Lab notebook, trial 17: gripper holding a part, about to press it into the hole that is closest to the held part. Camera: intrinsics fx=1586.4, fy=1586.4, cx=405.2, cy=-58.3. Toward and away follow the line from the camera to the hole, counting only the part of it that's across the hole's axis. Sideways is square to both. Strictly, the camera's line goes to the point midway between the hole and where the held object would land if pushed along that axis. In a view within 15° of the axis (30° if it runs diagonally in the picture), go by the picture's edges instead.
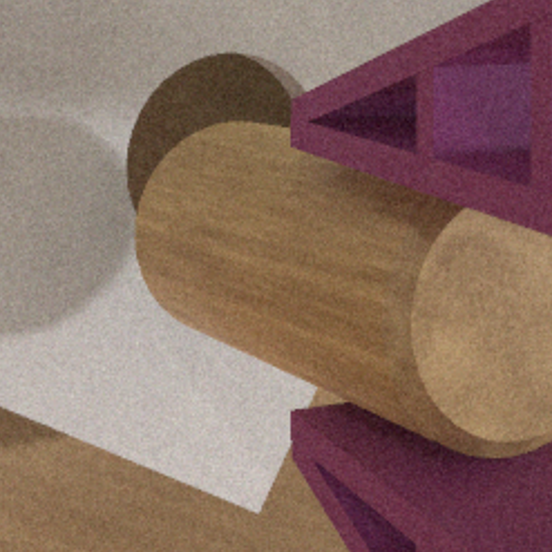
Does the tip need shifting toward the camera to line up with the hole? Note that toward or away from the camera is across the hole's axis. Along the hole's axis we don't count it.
no

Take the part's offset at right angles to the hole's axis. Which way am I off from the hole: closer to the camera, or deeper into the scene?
Closer to the camera.

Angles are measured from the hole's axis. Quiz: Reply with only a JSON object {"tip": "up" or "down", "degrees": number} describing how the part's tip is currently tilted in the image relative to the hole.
{"tip": "down", "degrees": 1.9}

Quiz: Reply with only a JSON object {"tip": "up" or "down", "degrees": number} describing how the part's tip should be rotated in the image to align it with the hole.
{"tip": "up", "degrees": 1.9}

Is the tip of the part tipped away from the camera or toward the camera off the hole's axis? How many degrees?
away, 0.9°
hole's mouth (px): (228, 160)
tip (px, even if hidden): (229, 225)
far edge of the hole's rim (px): (318, 191)
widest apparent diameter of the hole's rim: 218 px
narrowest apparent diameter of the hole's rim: 195 px
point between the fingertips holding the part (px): (397, 268)
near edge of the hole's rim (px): (133, 126)
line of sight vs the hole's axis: 24.5°
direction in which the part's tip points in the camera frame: [-0.49, 0.04, 0.87]
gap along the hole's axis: 8.7 mm
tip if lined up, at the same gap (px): (265, 171)
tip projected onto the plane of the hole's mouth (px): (194, 212)
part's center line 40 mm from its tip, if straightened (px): (452, 312)
